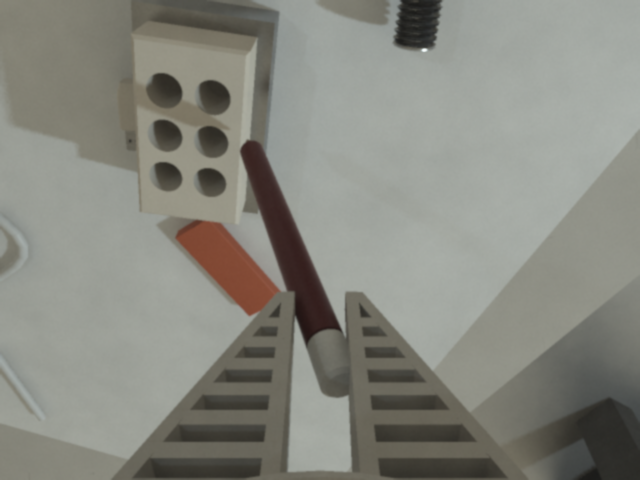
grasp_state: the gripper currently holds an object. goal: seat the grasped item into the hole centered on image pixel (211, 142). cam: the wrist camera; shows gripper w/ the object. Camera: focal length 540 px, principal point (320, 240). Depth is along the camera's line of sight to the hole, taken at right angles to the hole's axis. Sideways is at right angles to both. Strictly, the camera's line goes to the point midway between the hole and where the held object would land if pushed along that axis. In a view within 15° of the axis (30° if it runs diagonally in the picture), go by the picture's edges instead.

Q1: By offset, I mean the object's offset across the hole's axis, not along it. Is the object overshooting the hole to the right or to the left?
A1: right
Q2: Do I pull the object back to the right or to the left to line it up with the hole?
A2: left
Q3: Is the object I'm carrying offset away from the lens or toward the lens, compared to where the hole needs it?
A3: It's offset toward the lens.
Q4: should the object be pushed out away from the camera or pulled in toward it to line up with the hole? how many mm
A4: pushed out away from the camera, 10.3 mm
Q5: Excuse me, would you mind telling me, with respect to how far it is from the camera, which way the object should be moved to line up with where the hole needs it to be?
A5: Farther from the camera
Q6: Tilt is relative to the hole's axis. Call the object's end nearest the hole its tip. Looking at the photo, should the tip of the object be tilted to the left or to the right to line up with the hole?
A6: To the right.
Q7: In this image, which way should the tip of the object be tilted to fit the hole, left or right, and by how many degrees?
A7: Right, 14.4 degrees
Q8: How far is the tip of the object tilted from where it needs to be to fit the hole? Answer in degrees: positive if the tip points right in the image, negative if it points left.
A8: -14.4°
